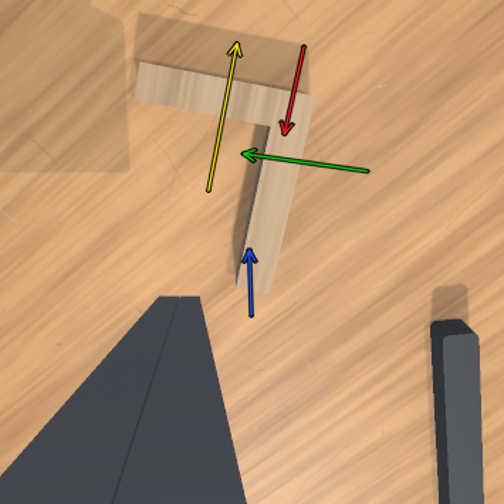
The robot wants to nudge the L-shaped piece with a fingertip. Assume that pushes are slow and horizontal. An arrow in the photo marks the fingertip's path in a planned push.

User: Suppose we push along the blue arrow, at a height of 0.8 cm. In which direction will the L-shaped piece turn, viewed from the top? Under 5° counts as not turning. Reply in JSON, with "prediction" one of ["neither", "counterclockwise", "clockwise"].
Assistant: {"prediction": "neither"}
